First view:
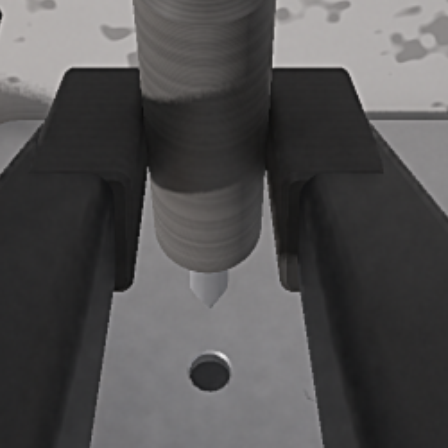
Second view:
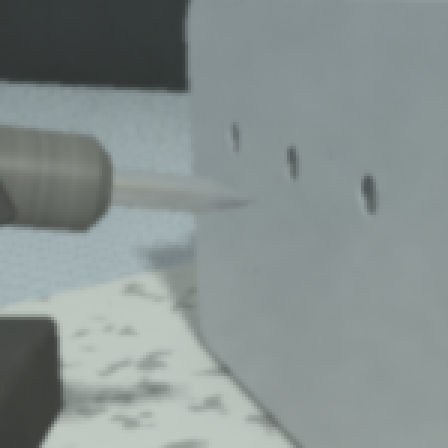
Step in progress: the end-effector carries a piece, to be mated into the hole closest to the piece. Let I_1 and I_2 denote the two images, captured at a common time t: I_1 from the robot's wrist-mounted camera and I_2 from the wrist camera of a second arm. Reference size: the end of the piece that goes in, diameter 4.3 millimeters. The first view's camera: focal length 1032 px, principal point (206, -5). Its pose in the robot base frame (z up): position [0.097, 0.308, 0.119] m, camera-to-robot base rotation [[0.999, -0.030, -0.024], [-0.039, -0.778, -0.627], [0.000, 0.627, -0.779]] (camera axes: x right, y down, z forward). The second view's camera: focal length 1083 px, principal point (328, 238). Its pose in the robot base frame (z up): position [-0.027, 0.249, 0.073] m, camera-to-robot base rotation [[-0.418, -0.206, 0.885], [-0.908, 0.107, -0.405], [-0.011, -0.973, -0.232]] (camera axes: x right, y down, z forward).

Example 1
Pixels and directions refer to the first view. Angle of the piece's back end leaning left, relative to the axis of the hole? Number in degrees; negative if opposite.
0
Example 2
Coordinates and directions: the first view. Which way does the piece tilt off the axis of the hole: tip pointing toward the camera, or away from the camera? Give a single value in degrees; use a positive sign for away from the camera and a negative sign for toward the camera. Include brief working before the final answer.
If it were straight, the piece would be seen about 34° from end-on
It's seen about 24° from end-on
Its back end leans 34 - 24 = 10° toward the camera, so its tip points away from the camera
So: 10
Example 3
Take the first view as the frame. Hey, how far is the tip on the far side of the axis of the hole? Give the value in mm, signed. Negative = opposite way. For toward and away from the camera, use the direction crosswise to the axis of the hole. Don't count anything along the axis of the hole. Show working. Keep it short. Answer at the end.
The first view: tip at (209, 306), hole at (210, 370)
The second view: tip at (255, 201), hole at (367, 195)
Let g be the gap along the axis, d the offset away from the first view's camera, and s the offset to the right in the first view
s ≈ -0.1 mm
In the first view it looks 7.2 mm out along the axis: 0.52 g + 0.86 d = 7.2
In the second view it looks 13.5 mm out along the axis: 0.91 g + 0.09 d + 0.4 s = 13.5
Solving: g = 14.9 mm, d = -0.7 mm
So: -0.7
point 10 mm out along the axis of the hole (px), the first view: (210, 325)
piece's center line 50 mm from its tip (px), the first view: (205, 45)
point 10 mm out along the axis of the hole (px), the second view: (293, 202)
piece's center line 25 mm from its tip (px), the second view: (44, 180)
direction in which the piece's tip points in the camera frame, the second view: [0.91, 0.08, 0.41]
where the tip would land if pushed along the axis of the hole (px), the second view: (368, 190)
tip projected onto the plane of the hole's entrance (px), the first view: (209, 375)
